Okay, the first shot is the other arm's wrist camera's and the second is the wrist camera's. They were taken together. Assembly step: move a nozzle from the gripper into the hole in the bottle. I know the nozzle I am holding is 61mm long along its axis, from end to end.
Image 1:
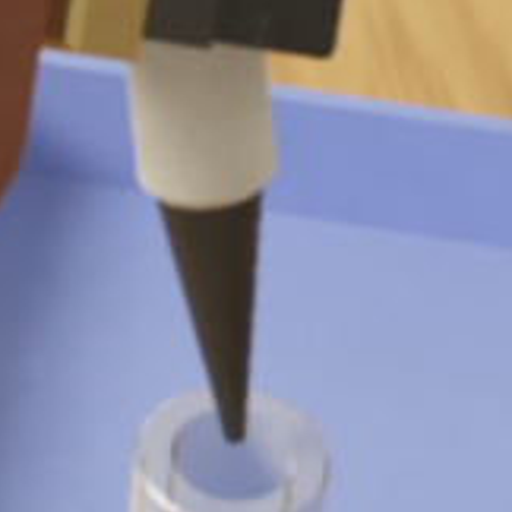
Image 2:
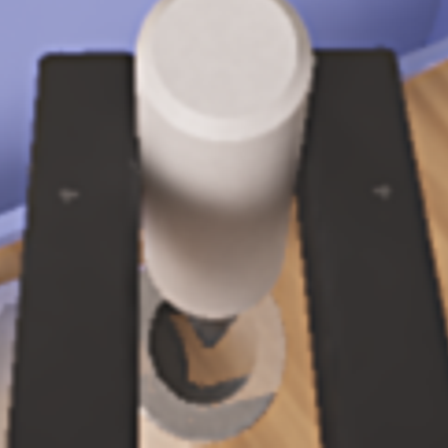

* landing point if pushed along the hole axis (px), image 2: (203,340)
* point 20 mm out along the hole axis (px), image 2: (280,316)

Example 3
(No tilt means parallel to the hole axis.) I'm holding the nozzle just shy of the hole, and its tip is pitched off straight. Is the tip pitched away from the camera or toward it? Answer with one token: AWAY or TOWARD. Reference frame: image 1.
TOWARD

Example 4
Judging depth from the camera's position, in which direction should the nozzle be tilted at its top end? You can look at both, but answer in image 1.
Toward the camera's position
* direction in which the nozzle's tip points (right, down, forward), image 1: [0.13, 0.91, 0.39]
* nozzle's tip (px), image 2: (209,338)
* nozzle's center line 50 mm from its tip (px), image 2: (221,119)

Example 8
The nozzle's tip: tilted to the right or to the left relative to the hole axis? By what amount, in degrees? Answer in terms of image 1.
right, 11 degrees

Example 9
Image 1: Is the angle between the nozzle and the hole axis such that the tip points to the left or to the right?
right
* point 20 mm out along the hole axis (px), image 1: (251,285)
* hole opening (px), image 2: (203,342)
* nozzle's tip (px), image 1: (235,438)
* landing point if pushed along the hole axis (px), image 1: (233,453)
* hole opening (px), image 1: (232,454)
